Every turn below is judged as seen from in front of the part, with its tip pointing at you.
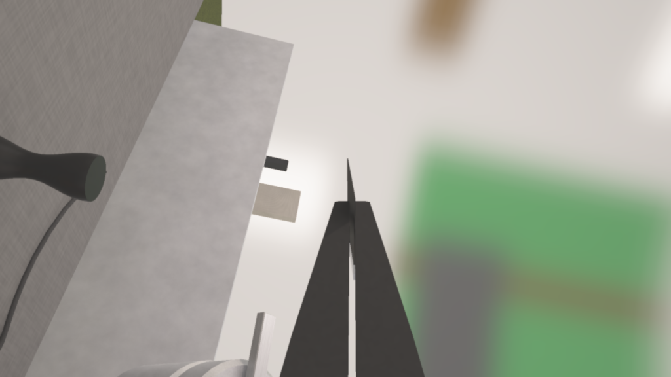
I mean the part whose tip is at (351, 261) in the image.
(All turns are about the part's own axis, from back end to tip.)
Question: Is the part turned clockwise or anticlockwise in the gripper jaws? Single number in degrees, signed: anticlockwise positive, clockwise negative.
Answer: -8
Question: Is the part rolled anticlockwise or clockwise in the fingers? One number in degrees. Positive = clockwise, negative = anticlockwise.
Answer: +8
